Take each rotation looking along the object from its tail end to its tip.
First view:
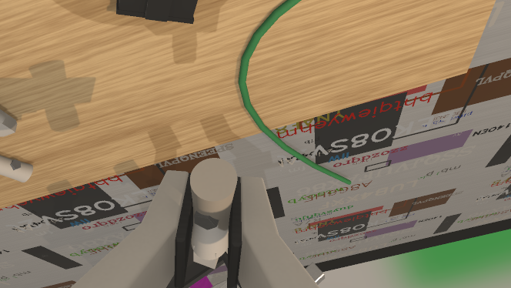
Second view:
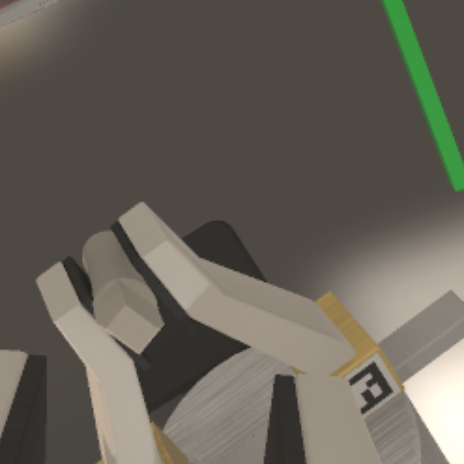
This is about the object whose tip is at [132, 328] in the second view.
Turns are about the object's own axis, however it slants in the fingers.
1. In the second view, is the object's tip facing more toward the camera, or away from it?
Toward
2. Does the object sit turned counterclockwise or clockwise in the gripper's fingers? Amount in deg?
15.2 degrees clockwise
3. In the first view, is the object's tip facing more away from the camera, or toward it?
Away
